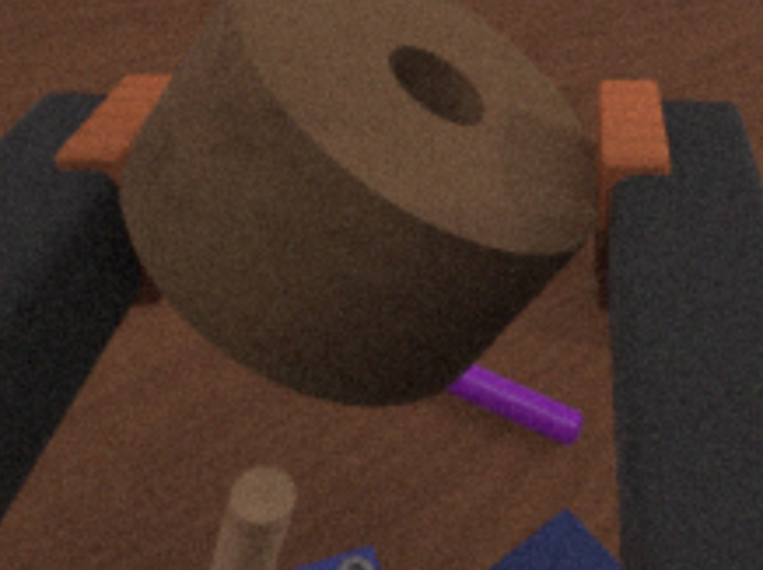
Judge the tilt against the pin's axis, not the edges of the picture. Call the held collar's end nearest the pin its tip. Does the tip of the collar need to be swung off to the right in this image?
Yes.
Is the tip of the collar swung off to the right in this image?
No.
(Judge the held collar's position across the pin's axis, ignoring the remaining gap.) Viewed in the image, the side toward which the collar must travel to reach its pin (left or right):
Right
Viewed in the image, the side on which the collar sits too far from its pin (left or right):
Left
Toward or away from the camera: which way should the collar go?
Toward the camera
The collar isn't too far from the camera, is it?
Yes, it is.
